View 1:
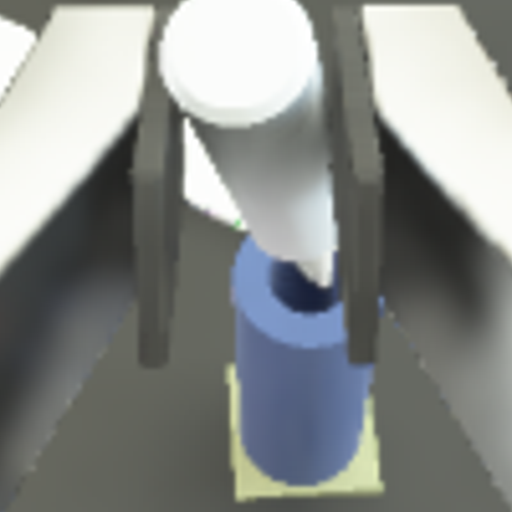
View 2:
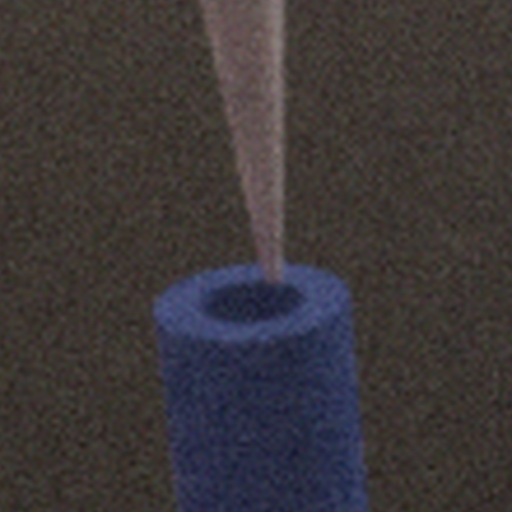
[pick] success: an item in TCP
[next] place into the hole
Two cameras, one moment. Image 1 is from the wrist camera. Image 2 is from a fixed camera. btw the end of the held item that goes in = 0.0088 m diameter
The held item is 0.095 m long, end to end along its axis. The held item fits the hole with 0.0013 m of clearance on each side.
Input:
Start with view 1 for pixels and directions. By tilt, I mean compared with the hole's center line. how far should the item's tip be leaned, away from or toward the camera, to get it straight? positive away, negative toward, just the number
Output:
-17°

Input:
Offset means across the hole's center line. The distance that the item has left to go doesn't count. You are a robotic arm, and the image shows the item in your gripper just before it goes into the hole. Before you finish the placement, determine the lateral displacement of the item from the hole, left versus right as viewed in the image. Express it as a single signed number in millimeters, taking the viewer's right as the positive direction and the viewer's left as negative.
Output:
+2.0 mm

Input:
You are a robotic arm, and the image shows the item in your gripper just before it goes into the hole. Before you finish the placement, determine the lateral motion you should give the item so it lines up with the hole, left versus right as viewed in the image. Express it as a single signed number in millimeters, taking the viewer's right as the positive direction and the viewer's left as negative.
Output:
-2.0 mm

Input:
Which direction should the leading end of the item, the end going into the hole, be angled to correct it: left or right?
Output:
left

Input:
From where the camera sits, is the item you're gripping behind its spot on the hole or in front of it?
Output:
In front
